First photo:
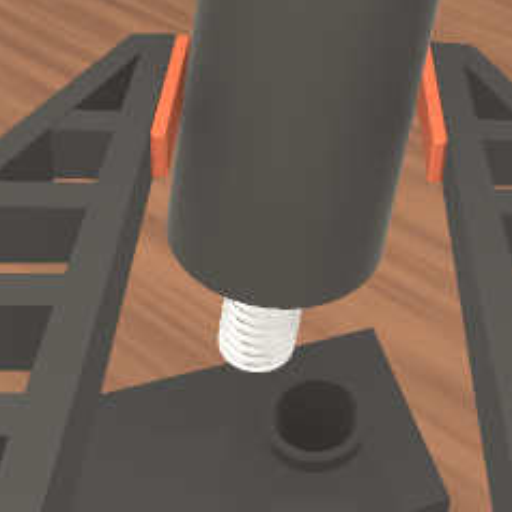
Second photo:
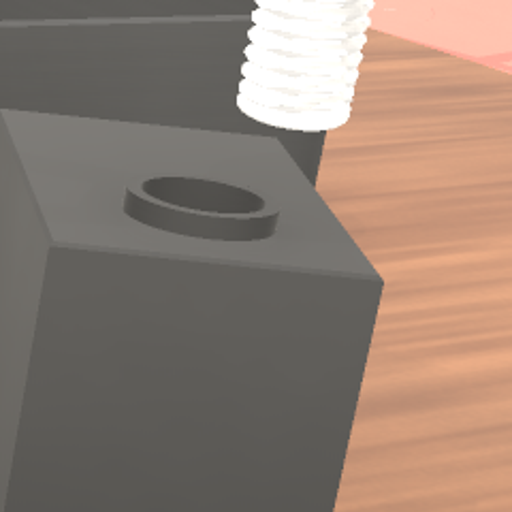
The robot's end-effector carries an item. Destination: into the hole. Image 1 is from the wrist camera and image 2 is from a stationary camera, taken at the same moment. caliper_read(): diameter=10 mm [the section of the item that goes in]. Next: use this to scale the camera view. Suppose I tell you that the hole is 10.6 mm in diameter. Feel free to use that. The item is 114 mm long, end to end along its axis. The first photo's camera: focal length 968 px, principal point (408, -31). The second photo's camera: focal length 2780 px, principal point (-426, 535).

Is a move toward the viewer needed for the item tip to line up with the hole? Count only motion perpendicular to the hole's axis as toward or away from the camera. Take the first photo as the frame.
yes
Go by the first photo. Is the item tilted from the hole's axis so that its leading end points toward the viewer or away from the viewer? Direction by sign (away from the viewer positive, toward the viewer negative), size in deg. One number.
0
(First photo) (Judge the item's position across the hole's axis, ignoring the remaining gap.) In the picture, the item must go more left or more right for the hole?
More right
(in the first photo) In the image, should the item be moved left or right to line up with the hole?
Right
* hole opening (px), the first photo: (316, 414)
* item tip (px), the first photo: (256, 343)
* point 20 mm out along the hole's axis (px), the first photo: (323, 296)
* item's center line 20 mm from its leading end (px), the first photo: (278, 221)
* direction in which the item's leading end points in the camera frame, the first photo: [-0.20, 0.88, 0.42]
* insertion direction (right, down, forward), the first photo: [-0.08, 0.89, 0.44]
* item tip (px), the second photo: (291, 111)
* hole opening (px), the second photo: (203, 195)
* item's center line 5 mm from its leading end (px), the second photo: (302, 56)
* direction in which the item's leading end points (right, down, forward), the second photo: [-0.06, 0.87, 0.49]
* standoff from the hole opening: 6.6 mm
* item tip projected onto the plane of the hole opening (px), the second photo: (276, 185)
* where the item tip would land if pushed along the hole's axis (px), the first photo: (255, 379)
